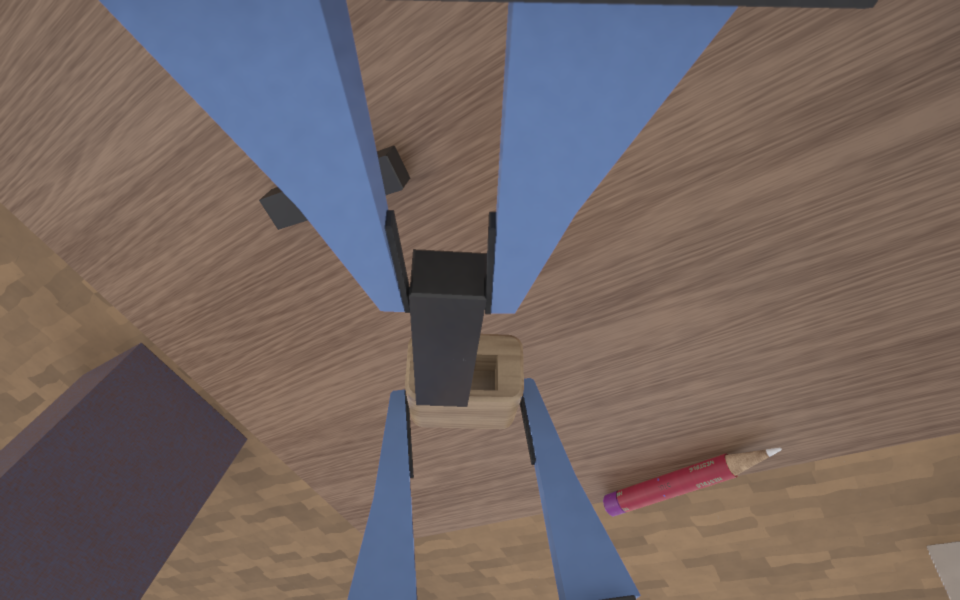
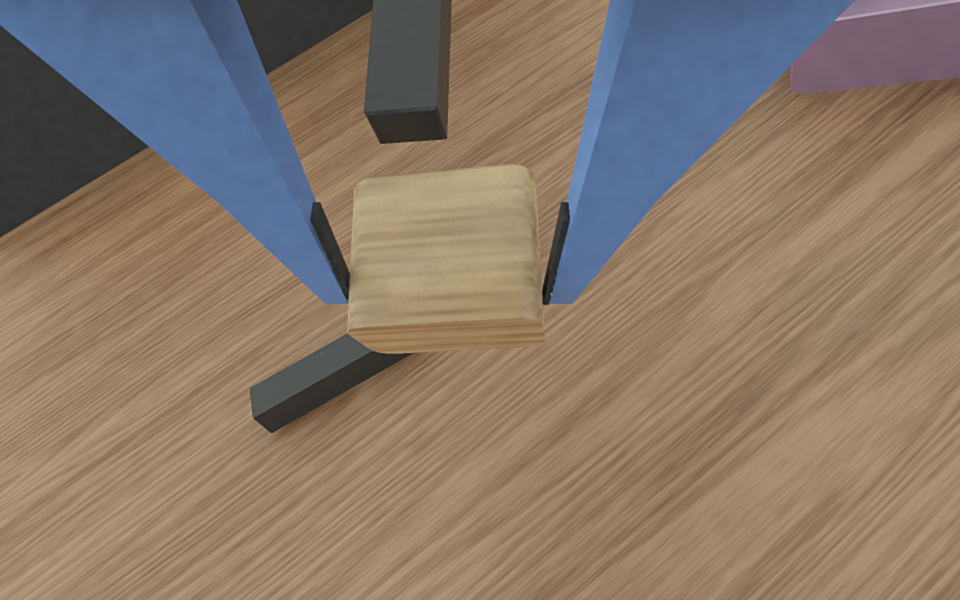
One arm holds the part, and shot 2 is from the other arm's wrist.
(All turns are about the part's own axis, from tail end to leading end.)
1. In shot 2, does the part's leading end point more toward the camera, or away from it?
Toward
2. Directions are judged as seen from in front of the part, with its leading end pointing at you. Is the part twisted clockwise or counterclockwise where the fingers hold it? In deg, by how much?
0°
